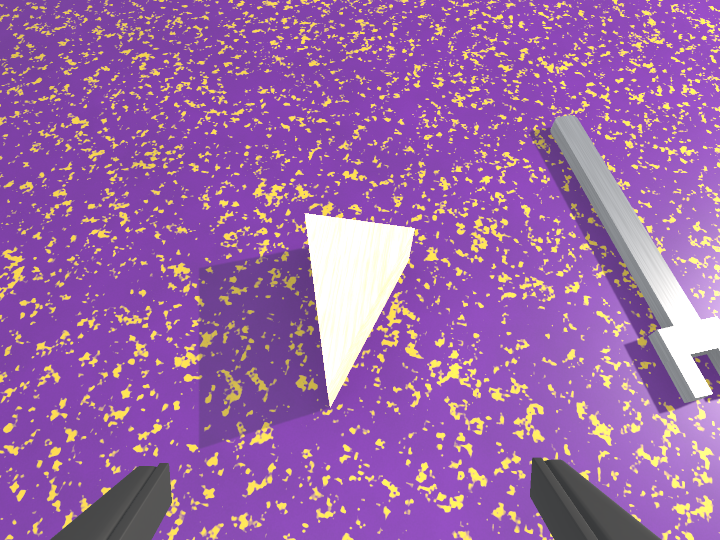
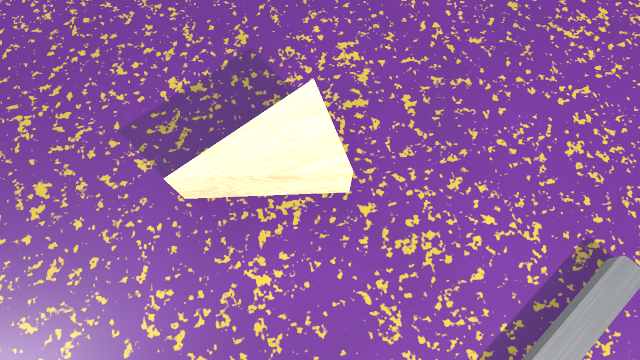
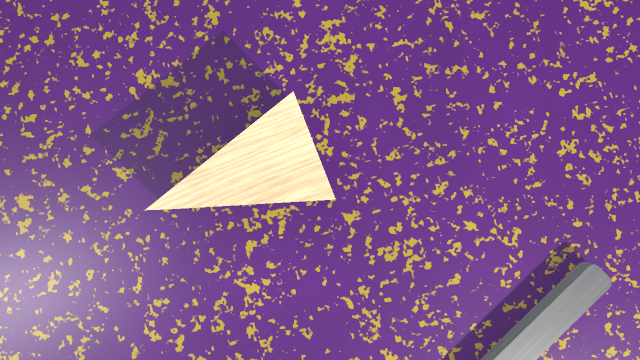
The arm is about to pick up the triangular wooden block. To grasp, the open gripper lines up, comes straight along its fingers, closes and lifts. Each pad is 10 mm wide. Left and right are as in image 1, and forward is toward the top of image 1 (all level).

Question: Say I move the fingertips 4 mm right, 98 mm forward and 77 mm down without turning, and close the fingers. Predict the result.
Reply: The fingers miss it, and close on air.

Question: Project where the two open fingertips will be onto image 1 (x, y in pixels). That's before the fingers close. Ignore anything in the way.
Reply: [274, 270] and [451, 268]
